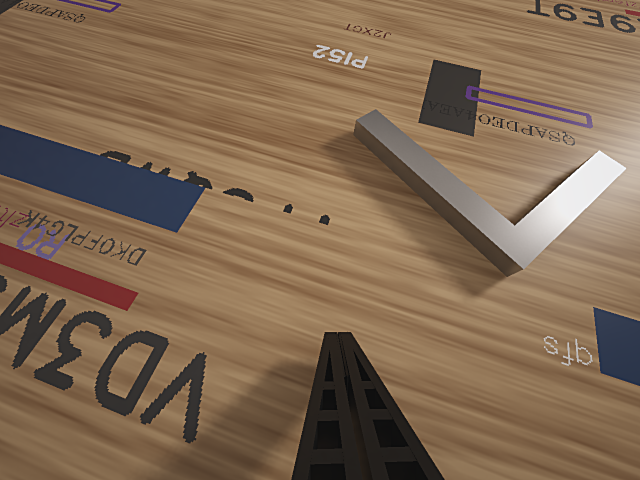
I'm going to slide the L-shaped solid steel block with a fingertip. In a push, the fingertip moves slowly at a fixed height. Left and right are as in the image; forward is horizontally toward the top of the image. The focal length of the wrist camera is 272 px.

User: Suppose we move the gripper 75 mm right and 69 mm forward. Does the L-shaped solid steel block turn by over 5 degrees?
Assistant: No.

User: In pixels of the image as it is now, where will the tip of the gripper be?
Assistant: (488, 192)
